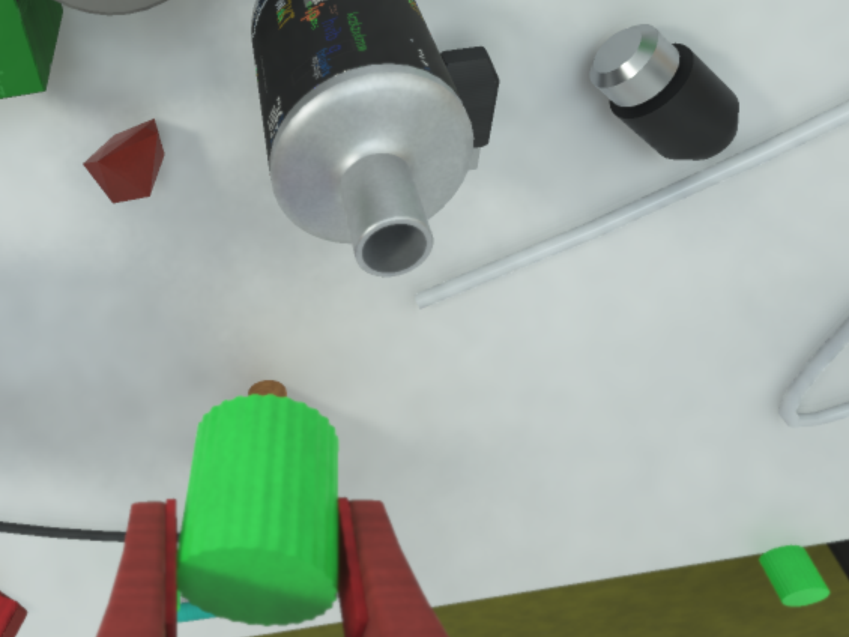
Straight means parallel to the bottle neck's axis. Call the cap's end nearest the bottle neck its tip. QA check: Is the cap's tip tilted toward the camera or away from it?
The tip is tilted 3° away from the camera.

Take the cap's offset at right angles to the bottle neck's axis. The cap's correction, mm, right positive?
24.5 mm

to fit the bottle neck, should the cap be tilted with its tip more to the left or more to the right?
left
